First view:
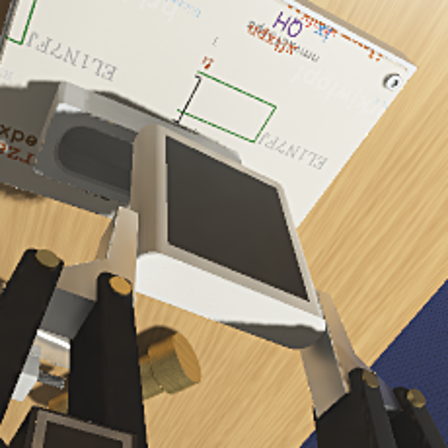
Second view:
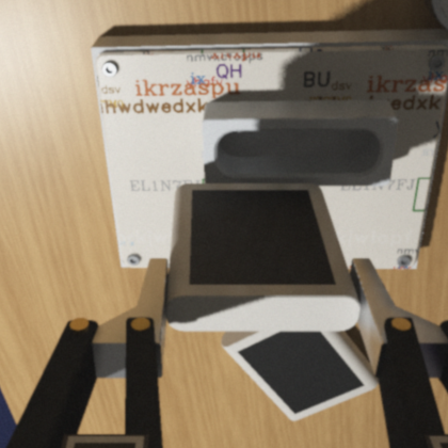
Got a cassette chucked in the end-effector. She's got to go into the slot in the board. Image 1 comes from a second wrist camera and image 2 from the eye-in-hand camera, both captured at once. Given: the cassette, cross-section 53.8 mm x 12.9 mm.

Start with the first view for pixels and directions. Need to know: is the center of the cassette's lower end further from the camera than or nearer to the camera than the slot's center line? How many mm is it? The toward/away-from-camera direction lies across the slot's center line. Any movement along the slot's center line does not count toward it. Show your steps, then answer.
The first view: leading end at (211, 170), slot at (142, 174)
The second view: leading end at (248, 198), slot at (297, 153)
Let g be the gap along the axis, d the offset away from the first view's camera, and s the offset to the right in the first view
s ≈ 22.7 mm
In the first view it looks 0.1 mm out along the axis: 0.53 g + 0.84 d - 0.09 s = 0.1
In the second view it looks 13.2 mm out along the axis: 0.45 g - 0.81 d + 0.36 s = 13.2
Solving: g = 7.4 mm, d = -2.1 mm
Answer: Nearer, 2.1 mm
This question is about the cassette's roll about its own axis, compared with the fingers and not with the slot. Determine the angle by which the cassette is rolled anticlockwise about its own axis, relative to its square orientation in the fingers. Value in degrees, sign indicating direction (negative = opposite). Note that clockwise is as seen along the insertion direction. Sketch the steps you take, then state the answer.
Across its leading end, its midline runs from (136, 135) to (279, 202)
Square in the fingers, that would run from (136, 135) to (279, 202)
So it's rolled about 0°
Answer: 0
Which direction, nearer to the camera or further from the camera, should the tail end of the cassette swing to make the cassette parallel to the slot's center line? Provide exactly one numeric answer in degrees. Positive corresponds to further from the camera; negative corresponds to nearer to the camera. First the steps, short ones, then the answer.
If it were straight, the cassette would be seen about 33° from end-on
It's seen about 31° from end-on
Its tail end leans 33 - 31 = 2° nearer to the camera, so its leading end points further from the camera
Answer: 2
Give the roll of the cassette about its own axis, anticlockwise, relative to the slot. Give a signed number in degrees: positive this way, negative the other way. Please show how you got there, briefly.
Across its leading end, its midline runs from (136, 135) to (279, 202)
Matched to the slot, that would run from (135, 137) to (281, 199)
So it's rolled about 2° clockwise
Answer: -2
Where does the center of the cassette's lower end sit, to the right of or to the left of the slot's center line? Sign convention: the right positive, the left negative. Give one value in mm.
22.7
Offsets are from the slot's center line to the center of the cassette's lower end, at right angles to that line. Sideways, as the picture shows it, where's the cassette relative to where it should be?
Too far right
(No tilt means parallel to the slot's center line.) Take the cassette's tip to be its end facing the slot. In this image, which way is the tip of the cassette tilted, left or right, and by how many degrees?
Right, 3 degrees
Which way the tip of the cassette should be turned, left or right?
It should be turned to the left.
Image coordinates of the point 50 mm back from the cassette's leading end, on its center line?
(225, 269)
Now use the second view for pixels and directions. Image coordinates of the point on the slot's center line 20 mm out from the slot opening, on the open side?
(301, 180)
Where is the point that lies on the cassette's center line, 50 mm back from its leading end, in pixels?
(259, 283)
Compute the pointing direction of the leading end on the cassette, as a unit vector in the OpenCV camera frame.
[0.00, -0.53, 0.85]
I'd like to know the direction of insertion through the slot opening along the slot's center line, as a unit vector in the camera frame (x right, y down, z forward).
[0.06, -0.54, 0.84]
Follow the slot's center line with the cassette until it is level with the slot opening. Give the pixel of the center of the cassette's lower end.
(248, 188)
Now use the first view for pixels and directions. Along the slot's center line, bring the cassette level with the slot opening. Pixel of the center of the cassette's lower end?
(208, 158)
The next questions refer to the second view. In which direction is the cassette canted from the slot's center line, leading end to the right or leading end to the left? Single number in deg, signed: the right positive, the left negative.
-4
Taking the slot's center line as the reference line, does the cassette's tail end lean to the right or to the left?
Right
